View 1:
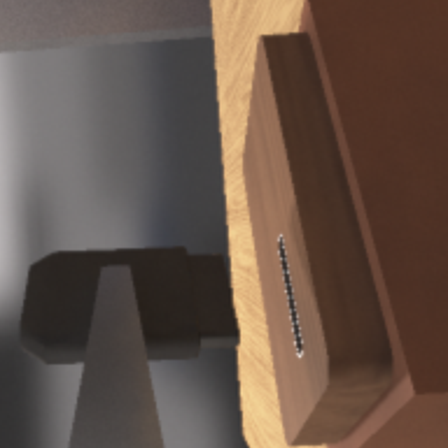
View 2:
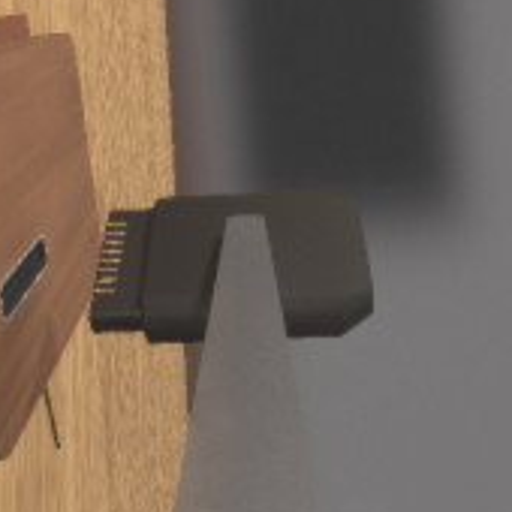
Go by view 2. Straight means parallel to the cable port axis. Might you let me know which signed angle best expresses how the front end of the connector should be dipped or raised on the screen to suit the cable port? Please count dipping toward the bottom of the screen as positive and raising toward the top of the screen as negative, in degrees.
+3°
